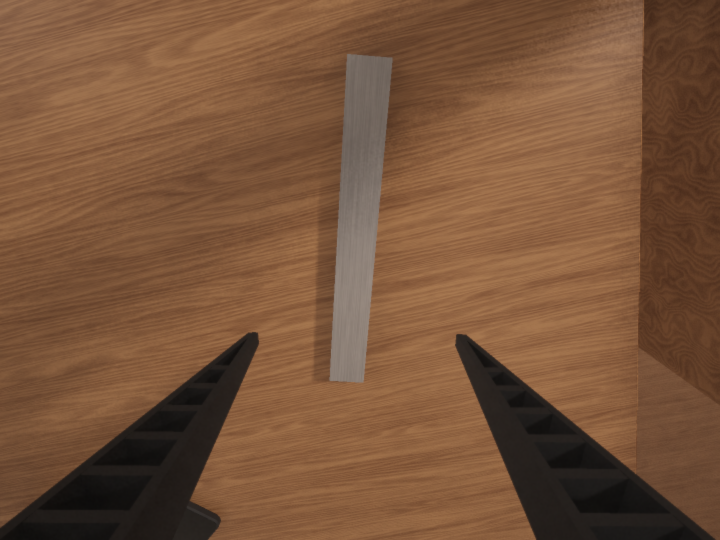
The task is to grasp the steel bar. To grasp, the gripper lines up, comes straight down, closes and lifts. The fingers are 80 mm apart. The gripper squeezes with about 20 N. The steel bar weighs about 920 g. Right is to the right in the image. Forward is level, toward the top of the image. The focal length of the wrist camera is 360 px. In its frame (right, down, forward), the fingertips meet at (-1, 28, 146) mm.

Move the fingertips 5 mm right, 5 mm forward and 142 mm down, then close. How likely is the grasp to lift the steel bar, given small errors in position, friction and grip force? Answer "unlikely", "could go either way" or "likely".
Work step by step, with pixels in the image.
Open fingertips: (313, 240) and (416, 241)
Their height above the table: 10 mm
Way in: clear.
The fingers overlap it by 6 mm from their tips.
Width at the pads: 29 mm
Once gripped, the pads press on it head-on.
Weight: about 920 g
Center of mass: (356, 240), 0 mm horizontally from the middle of where it's gripped
The pads can hold that.
Answer: likely
